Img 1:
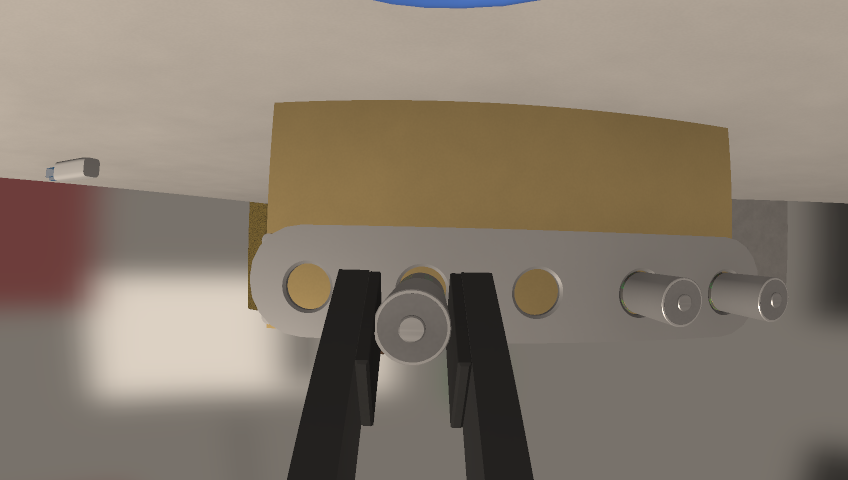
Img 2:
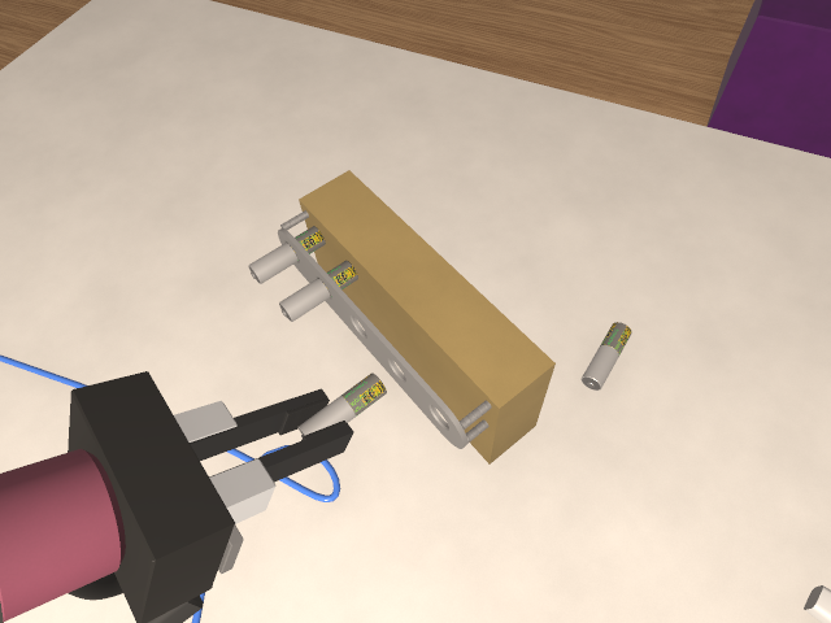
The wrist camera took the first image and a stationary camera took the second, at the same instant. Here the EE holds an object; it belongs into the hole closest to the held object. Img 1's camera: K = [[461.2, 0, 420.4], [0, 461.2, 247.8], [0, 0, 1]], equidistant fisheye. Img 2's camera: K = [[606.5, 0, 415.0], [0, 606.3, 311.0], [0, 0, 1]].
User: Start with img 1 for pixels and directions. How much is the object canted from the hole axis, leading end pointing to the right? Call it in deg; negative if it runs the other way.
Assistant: 1
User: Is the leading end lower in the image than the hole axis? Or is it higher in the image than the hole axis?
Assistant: lower
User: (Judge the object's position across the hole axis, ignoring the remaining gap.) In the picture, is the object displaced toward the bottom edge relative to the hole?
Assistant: Yes
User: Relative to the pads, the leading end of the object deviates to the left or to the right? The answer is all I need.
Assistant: right
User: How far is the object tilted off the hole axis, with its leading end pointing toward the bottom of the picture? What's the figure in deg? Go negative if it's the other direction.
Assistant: 0
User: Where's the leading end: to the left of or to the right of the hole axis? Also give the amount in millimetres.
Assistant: 0 mm
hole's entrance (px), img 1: (422, 290)
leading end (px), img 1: (420, 297)
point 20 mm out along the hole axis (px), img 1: (421, 298)
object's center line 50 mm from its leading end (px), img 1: (412, 328)
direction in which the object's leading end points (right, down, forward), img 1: [0.03, -0.01, 1.00]
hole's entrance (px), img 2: (396, 370)
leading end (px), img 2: (379, 382)
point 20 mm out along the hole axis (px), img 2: (368, 390)
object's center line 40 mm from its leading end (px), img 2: (320, 426)
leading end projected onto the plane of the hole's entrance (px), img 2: (397, 370)
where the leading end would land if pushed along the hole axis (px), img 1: (420, 292)
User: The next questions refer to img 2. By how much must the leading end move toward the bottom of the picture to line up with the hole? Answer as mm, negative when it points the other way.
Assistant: 0
